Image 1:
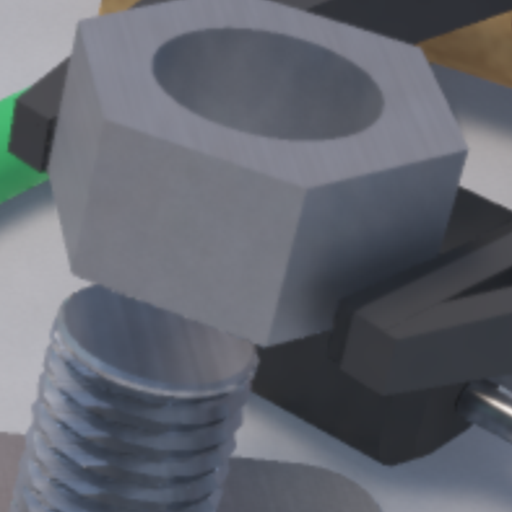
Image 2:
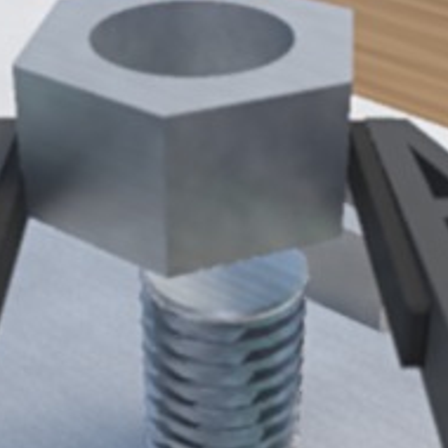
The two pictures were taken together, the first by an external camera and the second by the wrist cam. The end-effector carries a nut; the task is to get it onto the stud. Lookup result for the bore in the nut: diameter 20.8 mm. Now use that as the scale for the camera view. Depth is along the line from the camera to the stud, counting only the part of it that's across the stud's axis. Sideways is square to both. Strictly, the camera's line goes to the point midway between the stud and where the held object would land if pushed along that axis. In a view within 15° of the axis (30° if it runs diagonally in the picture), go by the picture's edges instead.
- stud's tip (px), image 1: (157, 330)
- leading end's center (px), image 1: (229, 237)
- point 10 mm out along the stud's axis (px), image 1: (178, 244)
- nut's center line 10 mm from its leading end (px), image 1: (251, 147)
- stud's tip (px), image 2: (224, 262)
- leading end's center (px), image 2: (192, 182)
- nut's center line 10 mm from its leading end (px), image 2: (192, 98)
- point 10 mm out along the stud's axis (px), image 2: (225, 188)
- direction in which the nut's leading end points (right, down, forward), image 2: [0.00, 0.89, 0.45]
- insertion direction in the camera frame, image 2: [0.00, 0.88, 0.48]
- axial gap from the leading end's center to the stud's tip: 12 mm
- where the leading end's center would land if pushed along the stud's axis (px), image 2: (192, 274)
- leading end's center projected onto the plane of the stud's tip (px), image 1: (201, 343)
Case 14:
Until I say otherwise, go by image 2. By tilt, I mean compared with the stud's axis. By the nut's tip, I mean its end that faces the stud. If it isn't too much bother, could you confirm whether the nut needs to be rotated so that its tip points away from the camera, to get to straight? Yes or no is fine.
Yes
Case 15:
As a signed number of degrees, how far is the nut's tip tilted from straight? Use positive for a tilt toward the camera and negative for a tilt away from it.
+2°
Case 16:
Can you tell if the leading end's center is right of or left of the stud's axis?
left
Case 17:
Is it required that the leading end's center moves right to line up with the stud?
yes
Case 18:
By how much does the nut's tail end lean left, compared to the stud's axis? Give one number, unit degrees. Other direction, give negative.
0
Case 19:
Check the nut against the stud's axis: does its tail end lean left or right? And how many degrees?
0 deg
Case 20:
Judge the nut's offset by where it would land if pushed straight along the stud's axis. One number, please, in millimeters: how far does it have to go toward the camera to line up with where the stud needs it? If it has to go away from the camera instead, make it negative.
-2 mm
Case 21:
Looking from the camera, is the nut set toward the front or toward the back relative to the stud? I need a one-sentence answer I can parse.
It is set toward the front.
